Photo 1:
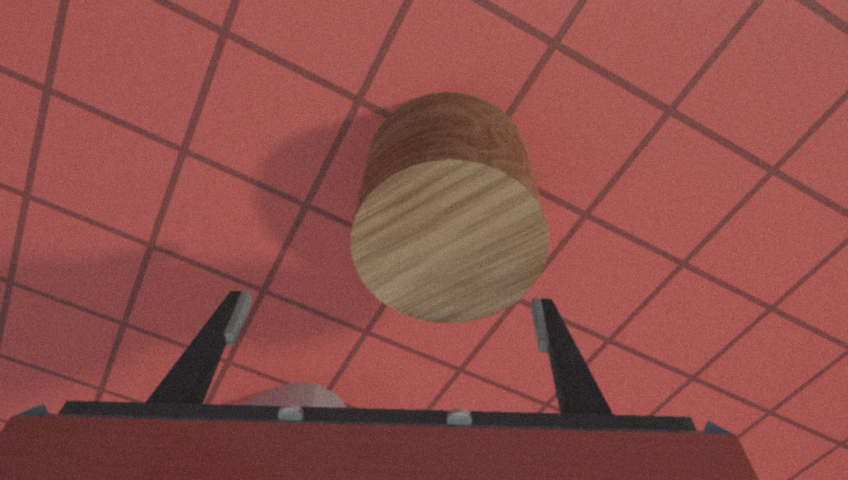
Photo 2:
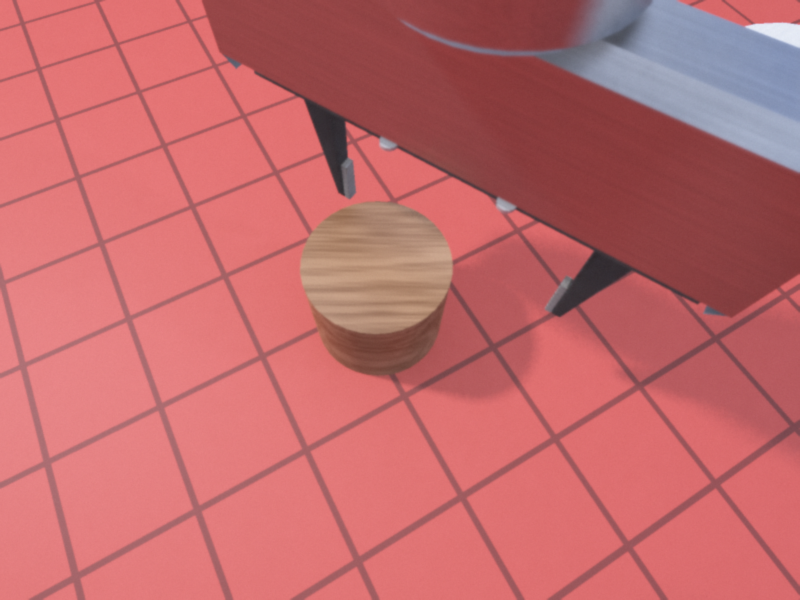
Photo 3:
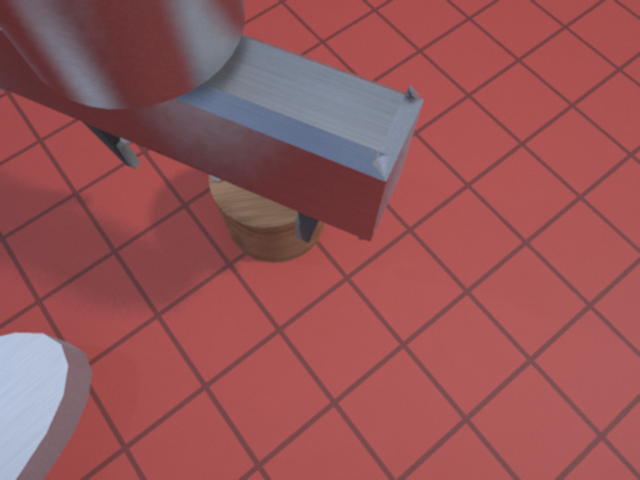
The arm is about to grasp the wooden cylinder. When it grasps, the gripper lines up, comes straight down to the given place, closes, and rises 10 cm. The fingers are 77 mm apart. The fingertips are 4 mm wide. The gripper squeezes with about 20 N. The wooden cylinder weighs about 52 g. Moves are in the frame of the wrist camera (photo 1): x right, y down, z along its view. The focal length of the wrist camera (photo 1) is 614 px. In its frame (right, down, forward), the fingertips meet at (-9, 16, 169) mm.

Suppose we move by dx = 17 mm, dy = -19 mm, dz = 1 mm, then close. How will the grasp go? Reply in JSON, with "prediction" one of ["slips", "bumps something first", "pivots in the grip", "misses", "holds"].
{"prediction": "holds"}
